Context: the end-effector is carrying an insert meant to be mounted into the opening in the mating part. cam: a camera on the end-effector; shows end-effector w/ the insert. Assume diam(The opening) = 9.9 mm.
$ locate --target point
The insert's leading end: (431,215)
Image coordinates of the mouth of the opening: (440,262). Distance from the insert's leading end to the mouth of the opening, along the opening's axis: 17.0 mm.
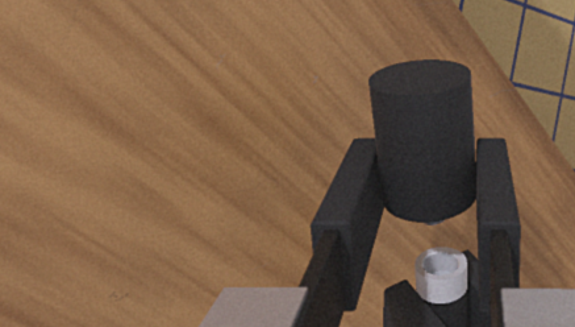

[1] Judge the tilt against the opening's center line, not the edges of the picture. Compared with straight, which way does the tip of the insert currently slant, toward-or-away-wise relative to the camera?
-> Away from the camera
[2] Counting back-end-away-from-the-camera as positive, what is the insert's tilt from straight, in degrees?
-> -2 degrees
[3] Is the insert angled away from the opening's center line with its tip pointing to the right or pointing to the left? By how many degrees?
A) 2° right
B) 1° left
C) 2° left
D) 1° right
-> A
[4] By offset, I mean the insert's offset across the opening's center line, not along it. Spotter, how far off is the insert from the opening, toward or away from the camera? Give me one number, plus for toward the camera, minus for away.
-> +3.1 mm
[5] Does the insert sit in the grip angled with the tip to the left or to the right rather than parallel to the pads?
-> right
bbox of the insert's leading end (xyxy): [415, 206, 448, 225]
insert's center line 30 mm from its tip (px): (422,111)
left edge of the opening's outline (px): (423,263)
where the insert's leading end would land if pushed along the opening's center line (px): (434,270)
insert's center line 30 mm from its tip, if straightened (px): (427,109)
